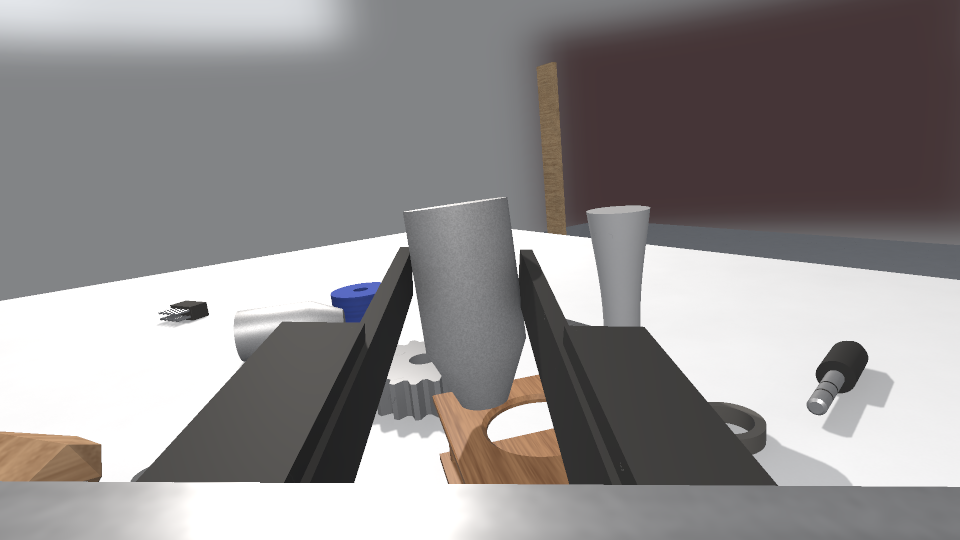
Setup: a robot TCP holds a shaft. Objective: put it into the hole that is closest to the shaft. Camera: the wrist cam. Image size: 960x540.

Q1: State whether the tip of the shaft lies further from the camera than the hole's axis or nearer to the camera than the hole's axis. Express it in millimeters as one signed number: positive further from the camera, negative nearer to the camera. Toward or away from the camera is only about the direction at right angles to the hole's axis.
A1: 1.6
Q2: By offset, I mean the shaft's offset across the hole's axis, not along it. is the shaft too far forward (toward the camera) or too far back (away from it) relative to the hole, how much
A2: too far back, 1.6 mm
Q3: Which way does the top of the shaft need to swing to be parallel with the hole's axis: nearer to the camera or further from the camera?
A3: Nearer
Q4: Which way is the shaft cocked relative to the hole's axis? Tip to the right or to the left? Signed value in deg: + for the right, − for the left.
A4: 3
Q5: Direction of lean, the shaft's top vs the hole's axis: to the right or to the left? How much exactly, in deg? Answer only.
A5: 3° left
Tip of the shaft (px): [484, 399]
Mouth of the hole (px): [543, 421]
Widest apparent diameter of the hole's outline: 115 px
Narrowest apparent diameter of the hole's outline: 58 px
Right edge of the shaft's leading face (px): [508, 396]
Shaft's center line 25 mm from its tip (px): [472, 319]
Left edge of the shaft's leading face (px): [460, 402]
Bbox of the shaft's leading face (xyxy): [460, 390, 508, 410]
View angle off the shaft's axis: 67°
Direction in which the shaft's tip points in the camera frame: [0.14, 0.98, 0.15]
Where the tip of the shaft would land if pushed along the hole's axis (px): [486, 422]
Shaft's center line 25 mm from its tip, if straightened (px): [476, 320]
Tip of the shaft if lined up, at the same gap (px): [541, 398]
